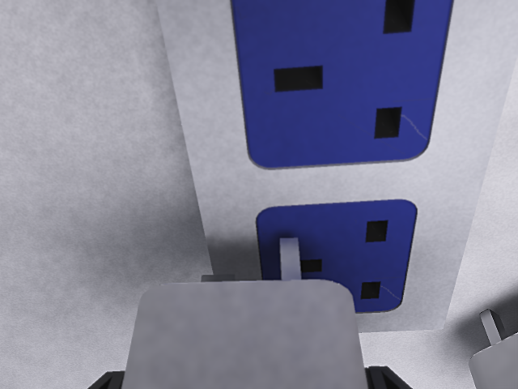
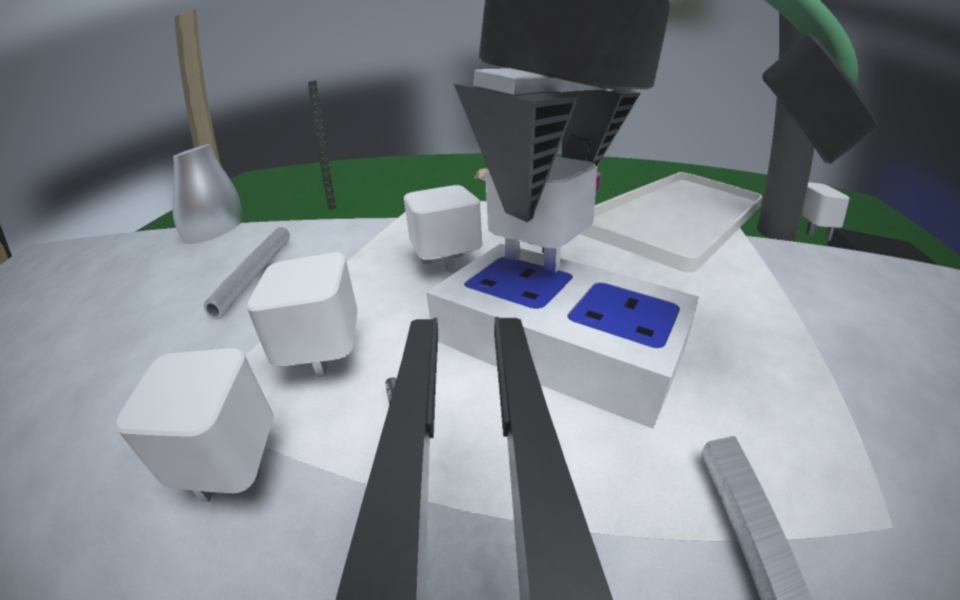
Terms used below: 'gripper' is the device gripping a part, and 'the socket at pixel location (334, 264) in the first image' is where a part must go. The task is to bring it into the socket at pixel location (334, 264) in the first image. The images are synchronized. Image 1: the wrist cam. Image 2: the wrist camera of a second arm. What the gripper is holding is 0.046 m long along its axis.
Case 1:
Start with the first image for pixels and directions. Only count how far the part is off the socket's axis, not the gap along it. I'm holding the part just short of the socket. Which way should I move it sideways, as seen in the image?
Right.
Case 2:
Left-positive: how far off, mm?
21.0 mm
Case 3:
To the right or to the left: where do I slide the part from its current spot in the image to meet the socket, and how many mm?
To the right, 21.0 mm
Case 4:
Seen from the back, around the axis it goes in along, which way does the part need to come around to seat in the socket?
Counterclockwise
